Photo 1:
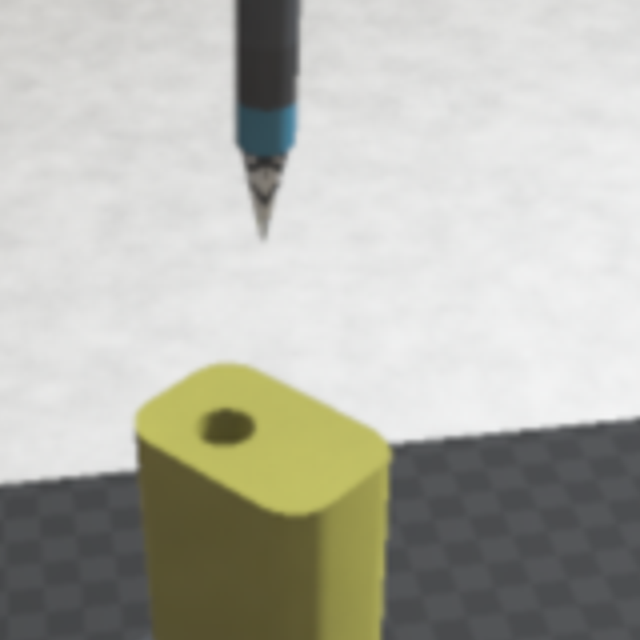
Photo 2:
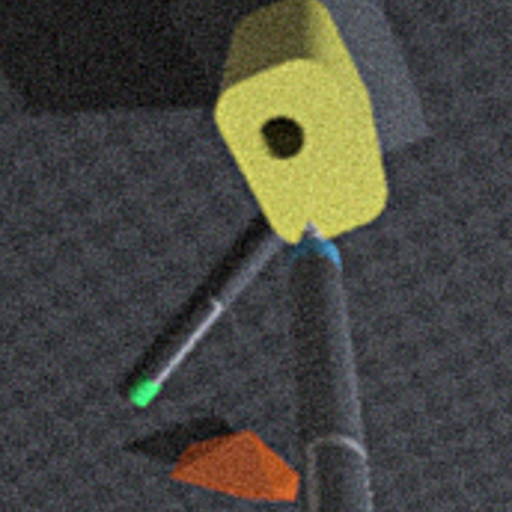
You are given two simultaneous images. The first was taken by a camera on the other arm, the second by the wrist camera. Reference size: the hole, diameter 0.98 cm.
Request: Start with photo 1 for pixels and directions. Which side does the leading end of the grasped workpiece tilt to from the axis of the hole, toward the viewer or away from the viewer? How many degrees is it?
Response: 1 deg toward
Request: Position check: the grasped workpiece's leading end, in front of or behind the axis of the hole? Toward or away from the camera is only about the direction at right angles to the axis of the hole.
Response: in front
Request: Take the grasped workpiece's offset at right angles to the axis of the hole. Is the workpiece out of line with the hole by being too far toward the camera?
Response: Yes
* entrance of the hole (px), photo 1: [224, 427]
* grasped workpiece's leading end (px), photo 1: [263, 240]
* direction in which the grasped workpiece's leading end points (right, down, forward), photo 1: [-0.01, 0.72, 0.70]
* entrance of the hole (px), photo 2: [281, 138]
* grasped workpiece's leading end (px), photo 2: [309, 222]
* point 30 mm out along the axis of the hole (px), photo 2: [278, 194]
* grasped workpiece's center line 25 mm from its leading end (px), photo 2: [315, 288]
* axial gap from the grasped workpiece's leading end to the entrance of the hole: 33.6 mm
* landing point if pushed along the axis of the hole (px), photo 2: [308, 155]
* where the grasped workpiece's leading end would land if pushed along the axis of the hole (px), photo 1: [266, 432]
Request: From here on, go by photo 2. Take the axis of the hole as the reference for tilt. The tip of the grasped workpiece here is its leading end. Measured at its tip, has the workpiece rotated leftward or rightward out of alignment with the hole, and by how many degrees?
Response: Leftward, 2°
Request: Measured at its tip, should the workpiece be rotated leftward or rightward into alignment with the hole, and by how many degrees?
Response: Rightward, 2°
